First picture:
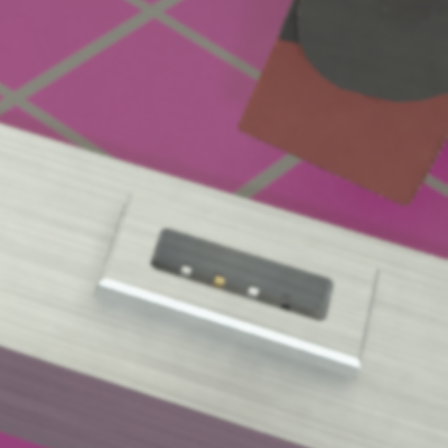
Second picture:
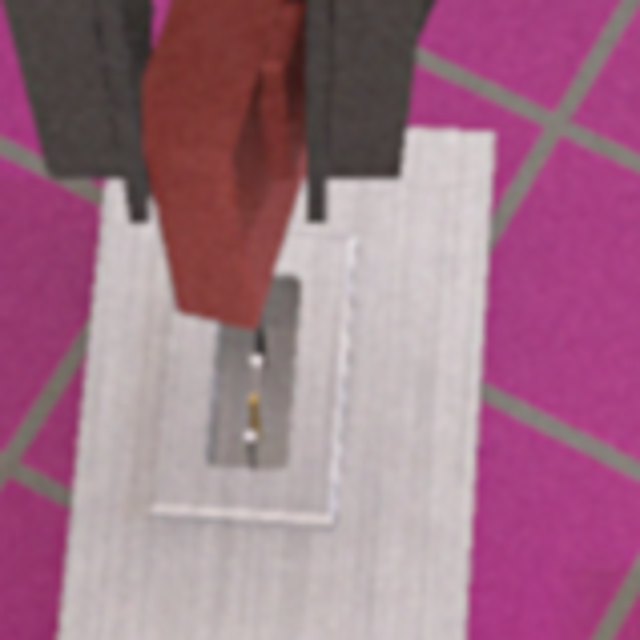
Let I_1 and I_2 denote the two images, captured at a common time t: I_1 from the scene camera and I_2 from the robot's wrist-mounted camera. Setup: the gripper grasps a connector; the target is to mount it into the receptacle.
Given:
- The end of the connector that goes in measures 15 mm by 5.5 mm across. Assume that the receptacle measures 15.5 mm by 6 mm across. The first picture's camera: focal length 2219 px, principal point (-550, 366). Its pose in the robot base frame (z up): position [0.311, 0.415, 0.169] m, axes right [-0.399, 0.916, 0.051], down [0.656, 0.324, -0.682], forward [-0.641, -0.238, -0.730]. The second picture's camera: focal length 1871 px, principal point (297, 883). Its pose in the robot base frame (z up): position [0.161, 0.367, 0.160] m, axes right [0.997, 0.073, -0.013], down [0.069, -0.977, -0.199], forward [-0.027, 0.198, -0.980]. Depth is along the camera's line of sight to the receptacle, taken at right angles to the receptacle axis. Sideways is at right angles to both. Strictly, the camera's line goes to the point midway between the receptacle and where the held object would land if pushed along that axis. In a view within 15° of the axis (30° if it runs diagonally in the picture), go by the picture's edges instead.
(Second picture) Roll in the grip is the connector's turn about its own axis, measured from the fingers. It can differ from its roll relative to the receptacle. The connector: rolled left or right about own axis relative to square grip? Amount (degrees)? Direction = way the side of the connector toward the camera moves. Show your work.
Across its bottom, its midline runs from (207, 215) to (288, 233)
Square in the fingers, that would run from (205, 225) to (290, 222)
So it's rolled about 16° left
Final answer: left, 16°
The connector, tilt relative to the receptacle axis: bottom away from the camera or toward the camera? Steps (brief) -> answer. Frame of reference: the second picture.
If it were straight, the connector would be seen about 31° from end-on
It's seen about 33° from end-on
Its back end leans 33 - 31 = 2° away from the camera, so its bottom points toward the camera
Final answer: toward
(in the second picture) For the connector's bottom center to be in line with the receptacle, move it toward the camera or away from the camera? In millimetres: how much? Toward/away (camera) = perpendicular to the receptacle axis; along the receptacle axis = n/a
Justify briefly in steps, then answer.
The second picture: bottom at (247, 224), receptacle at (254, 369)
The first picture: bottom at (330, 153), receptacle at (241, 273)
Let g be the gap along the axis, d the offset away from the second picture's camera, and s the offset to the right in the second picture
s ≈ 0.3 mm
In the second picture it looks 9.2 mm out along the axis: 0.45 g + 0.89 d = 9.2
In the first picture it looks 11.8 mm out along the axis: 0.77 g + 0.15 d - 0.63 s = 11.8
Solving: g = 15.0 mm, d = 2.7 mm
Final answer: toward, 2.7 mm
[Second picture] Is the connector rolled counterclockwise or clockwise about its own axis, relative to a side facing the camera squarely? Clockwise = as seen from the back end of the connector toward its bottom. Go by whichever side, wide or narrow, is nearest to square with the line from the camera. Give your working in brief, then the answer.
Across its bottom, its midline runs from (207, 215) to (288, 233)
Square to the camera, that would run from (205, 230) to (289, 218)
So it's rolled about 23° clockwise
Final answer: clockwise
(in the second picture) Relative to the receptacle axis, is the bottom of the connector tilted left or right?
right
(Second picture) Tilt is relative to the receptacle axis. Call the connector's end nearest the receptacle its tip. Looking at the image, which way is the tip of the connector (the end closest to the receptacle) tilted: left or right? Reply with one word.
right
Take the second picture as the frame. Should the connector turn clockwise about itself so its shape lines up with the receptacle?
no
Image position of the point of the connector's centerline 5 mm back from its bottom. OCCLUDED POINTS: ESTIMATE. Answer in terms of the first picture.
(353, 106)
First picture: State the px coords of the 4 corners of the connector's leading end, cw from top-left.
(256, 100), (427, 176), (406, 210), (233, 131)
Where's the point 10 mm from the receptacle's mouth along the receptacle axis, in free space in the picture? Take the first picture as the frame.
(278, 190)
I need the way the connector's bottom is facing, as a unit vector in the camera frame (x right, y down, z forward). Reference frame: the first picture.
[-0.10, 0.70, 0.71]
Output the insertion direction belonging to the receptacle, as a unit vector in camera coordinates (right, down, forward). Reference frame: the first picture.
[-0.05, 0.68, 0.73]
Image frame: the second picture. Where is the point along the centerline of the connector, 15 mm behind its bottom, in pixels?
(227, 73)
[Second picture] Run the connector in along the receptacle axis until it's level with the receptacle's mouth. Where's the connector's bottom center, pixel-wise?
(255, 336)
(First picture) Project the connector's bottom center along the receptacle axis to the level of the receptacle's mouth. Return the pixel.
(271, 282)
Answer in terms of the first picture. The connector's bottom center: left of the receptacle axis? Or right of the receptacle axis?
right
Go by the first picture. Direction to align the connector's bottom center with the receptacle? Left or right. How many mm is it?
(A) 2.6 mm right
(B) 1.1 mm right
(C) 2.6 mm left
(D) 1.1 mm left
C
